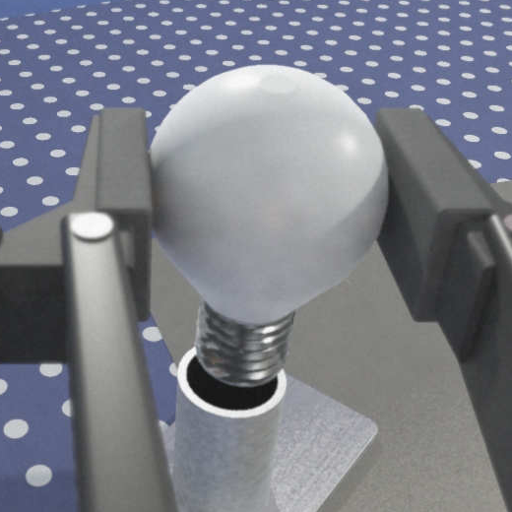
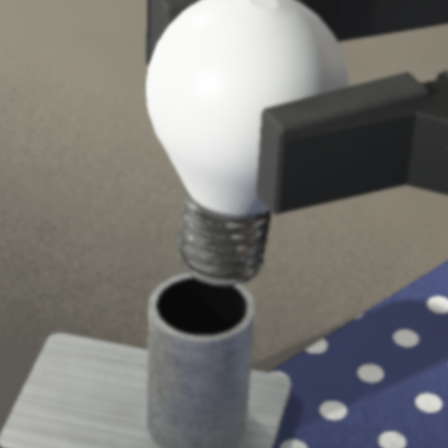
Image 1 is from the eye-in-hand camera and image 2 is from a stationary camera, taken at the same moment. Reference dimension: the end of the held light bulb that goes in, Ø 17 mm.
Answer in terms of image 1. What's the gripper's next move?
Swing the held light bulb's rear end 6.2 deg further from the camera, pivoting on its leading end. Move the held light bulb 1.2 mm to the left and 3.5 mm further from the camera. Then guide it straight in.
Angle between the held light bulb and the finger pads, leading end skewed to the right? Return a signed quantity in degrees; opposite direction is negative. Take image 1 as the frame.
0.1
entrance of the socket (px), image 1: (231, 376)
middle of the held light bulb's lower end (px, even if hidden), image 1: (240, 352)
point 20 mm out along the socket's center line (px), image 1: (239, 295)
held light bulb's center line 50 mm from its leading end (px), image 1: (271, 123)
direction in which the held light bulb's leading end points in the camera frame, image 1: [0.00, 0.79, 0.62]
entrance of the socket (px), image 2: (201, 305)
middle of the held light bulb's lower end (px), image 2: (219, 261)
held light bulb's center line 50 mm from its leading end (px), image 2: (258, 35)
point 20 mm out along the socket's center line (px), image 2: (205, 224)
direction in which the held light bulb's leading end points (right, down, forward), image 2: [-0.15, 0.83, 0.54]
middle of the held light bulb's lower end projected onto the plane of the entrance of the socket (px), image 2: (217, 299)
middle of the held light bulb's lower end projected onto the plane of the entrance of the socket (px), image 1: (236, 389)
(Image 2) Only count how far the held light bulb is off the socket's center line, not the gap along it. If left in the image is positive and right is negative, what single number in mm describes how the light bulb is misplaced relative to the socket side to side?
-2.9 mm
